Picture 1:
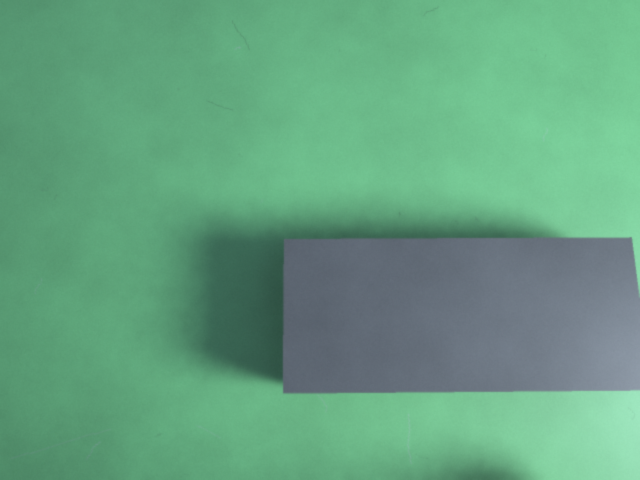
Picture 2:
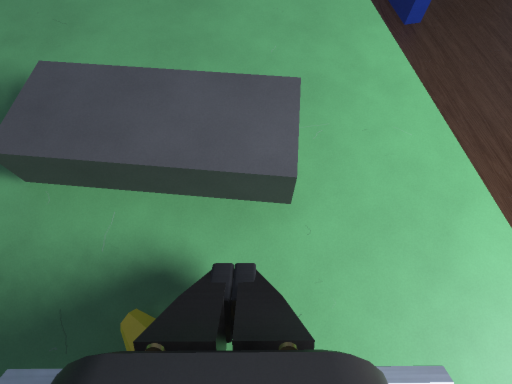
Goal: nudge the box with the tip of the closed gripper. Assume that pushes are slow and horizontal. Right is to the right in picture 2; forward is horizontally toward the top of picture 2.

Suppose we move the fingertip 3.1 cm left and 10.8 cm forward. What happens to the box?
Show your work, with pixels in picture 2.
The push goes from (235, 283) to (187, 93).
In picture 2, it goes mostly up.
The center of mass is at (161, 130). Projected to the push's height, it's at (159, 125).
The push's line passes right of the center of mass.
Pushing up, right of the center of mass, turns it counterclockwise.
Answer: It slides, and turns counterclockwise by about 35° (seen from above).

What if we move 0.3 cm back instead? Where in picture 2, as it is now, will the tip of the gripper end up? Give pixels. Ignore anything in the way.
(234, 289)

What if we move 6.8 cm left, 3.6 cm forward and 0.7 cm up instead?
(87, 199)

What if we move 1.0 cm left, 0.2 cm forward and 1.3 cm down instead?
(215, 282)

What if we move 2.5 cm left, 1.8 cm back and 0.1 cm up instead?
(170, 330)
